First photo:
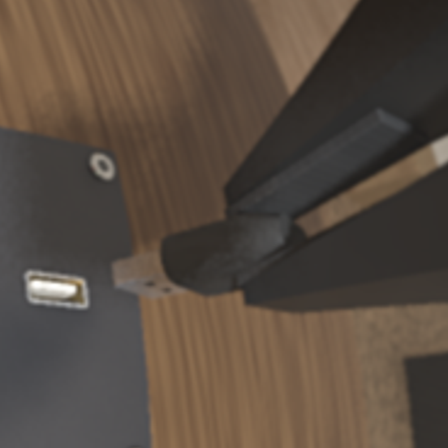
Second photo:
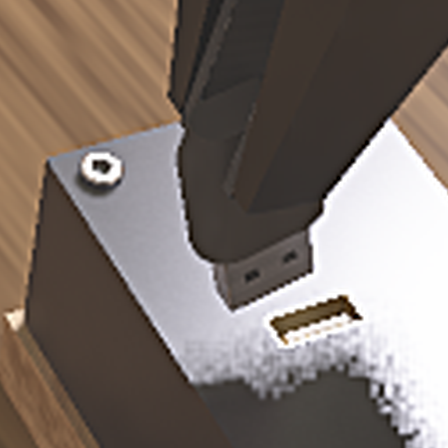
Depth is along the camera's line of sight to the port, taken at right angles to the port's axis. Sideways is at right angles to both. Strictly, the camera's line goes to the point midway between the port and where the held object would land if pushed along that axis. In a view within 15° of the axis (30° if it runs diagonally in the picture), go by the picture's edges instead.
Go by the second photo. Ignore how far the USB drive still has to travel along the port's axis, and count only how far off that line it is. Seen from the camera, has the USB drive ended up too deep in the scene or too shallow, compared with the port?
Too shallow
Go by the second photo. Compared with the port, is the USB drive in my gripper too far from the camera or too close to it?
It's too close to the camera.
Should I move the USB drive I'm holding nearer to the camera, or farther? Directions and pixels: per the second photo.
I should move it farther.
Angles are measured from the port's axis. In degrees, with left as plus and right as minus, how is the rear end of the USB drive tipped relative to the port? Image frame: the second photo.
+12°
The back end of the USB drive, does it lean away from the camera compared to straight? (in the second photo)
No
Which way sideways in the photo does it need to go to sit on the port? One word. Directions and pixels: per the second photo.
right
